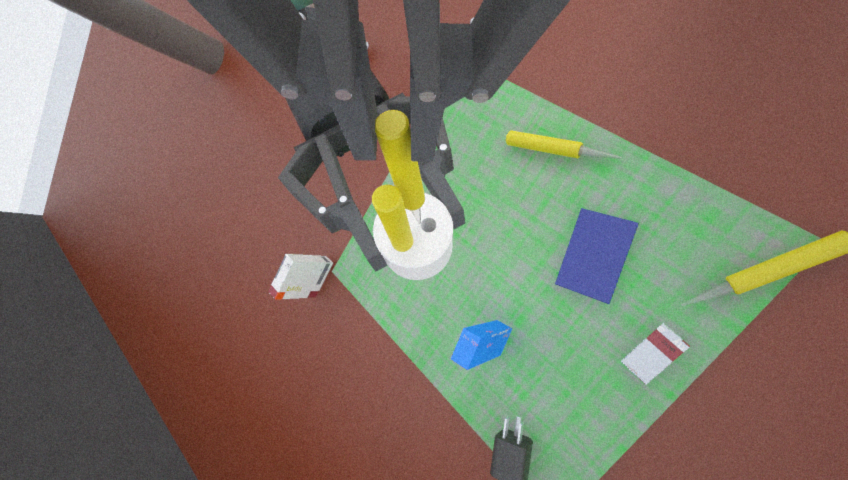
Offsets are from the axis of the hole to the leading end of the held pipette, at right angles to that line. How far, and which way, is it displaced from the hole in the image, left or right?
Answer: 5.3 mm left
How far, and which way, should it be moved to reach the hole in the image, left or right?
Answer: 5.3 mm right
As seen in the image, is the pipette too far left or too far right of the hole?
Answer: Too far left
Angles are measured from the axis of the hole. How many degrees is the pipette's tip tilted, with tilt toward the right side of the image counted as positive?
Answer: 2.1°
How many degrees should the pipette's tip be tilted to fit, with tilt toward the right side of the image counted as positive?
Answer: -2.1°
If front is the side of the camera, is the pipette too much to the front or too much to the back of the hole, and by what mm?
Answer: Too much to the back, 2.4 mm.
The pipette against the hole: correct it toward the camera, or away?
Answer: toward the camera
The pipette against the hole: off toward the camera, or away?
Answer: away
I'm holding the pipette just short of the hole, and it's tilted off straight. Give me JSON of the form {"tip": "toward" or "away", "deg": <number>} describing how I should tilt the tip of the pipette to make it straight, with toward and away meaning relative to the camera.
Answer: {"tip": "away", "deg": 2.8}
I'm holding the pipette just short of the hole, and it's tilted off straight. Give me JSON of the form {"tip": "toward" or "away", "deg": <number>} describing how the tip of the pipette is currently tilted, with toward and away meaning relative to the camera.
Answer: {"tip": "toward", "deg": 2.8}
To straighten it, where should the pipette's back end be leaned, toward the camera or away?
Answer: It should be leaned toward the camera.
